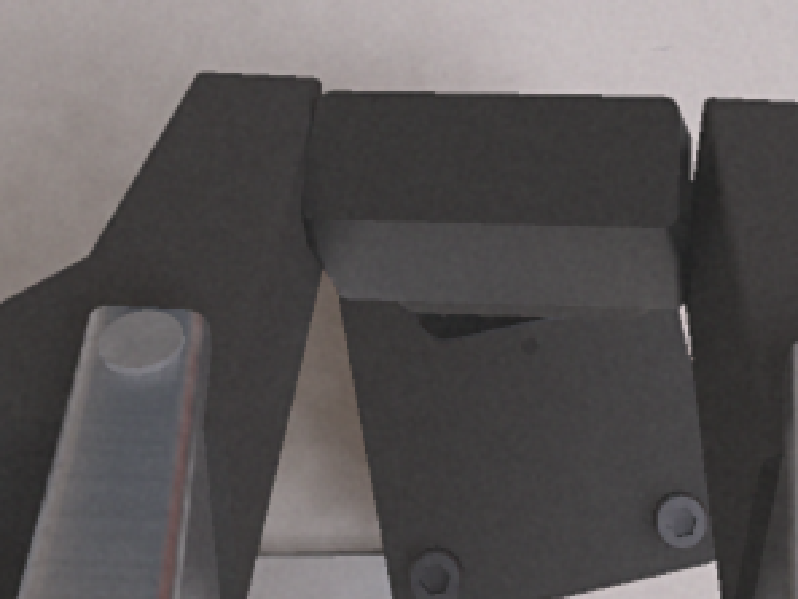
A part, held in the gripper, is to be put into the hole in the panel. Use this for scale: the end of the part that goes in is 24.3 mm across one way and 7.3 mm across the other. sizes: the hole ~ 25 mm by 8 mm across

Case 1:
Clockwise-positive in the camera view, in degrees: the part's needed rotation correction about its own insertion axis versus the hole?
-14.9°

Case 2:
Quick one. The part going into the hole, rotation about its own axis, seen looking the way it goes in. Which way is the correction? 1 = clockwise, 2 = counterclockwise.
2

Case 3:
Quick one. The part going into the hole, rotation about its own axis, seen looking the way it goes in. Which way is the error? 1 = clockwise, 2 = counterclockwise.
1

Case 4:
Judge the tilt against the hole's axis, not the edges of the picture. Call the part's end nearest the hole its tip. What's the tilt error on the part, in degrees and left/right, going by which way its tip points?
5.0° right

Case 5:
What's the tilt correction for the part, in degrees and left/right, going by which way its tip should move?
5.0° left

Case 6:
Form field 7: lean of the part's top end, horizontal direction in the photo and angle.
Left, 5.0°

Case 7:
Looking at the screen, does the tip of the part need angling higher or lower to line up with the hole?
Higher

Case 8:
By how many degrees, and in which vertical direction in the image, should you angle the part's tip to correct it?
17.3° up

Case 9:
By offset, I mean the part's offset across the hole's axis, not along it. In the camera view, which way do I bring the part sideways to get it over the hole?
To the left
